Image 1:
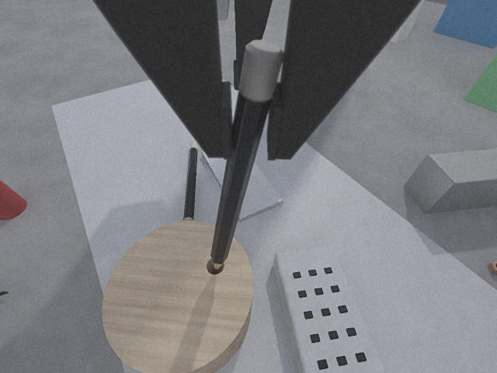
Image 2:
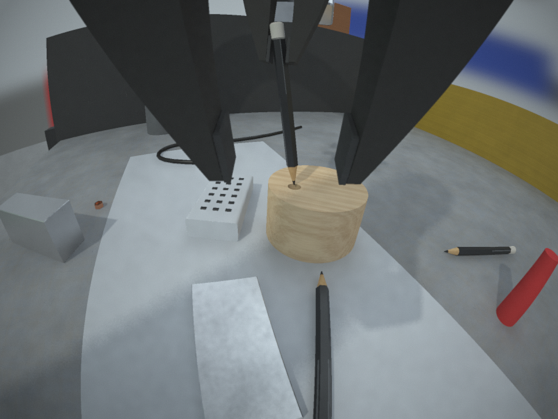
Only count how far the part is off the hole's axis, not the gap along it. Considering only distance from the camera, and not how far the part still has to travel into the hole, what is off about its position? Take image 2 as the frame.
It is too far from the camera
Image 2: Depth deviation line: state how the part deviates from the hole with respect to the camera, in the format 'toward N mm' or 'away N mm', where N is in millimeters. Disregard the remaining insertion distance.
away 2.6 mm
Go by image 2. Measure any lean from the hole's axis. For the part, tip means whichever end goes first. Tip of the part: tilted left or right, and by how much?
Right by 10°
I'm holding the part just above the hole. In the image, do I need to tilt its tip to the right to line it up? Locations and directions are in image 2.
No
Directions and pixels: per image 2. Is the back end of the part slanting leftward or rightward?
It slants leftward.
